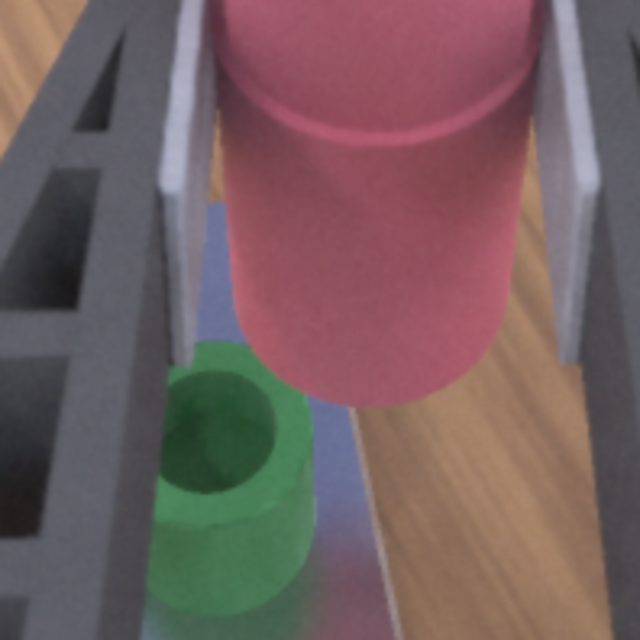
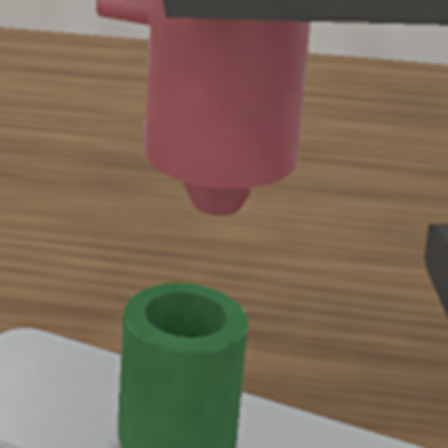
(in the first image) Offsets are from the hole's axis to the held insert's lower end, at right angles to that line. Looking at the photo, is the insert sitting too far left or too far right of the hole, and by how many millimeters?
Too far right, 14.9 mm
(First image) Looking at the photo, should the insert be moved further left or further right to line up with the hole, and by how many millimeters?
Further left, 14.9 mm
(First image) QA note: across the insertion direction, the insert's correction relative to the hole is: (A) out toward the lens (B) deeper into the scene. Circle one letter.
A
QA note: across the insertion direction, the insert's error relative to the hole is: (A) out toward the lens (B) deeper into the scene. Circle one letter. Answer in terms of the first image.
B
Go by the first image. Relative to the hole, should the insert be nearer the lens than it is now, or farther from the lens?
Nearer
